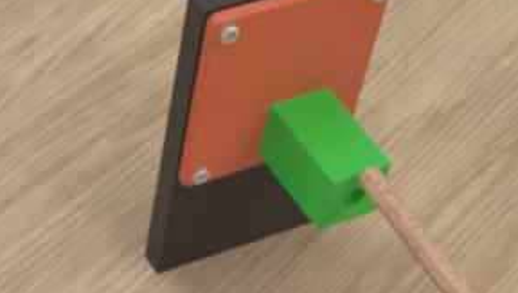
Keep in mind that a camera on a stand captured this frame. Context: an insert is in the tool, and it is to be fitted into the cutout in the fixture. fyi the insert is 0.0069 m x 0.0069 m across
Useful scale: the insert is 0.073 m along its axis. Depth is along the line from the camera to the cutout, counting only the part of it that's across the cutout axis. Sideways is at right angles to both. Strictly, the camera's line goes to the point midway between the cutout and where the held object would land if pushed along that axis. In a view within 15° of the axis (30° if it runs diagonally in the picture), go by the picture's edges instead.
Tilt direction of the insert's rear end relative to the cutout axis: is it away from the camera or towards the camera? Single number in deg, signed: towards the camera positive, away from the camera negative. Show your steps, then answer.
If it were straight, the insert would be seen about 60° from end-on
It's seen about 60° from end-on
Its rear end leans 60 - 60 = 0°
Final answer: 0
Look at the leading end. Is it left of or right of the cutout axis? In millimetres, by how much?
right, 7.5 mm
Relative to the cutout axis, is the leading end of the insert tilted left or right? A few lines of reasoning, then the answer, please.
Leading end at [367, 174]
30 mm back along its center line: [420, 243]
If it were straight, that would be at [422, 241]
The difference has a component of 3.7 px left
At about 3.43 px/mm, that's 3.7 / 3.43 = 1.1 mm
Its rear end leans asin(1.1 / 30) = 2° that way, so its leading end points right
Final answer: right
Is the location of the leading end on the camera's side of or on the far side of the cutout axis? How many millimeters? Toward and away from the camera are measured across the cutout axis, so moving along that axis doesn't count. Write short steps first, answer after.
Leading end at [367, 174], cutout at [355, 197]
Gap along the axis ≈ 1.8 mm
Pushed straight in, it lands at [364, 170]
Its miss has a component of 15.9 px towards the camera
Scale that way ≈ 1.62 px/mm
Offset = 15.9 / 1.62 = 9.8 mm
Final answer: camera's side, 9.8 mm
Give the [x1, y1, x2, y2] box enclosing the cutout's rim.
[343, 188, 366, 207]
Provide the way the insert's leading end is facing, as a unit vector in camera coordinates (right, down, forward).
[-0.42, -0.74, 0.53]
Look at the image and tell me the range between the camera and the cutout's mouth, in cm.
47.9 cm
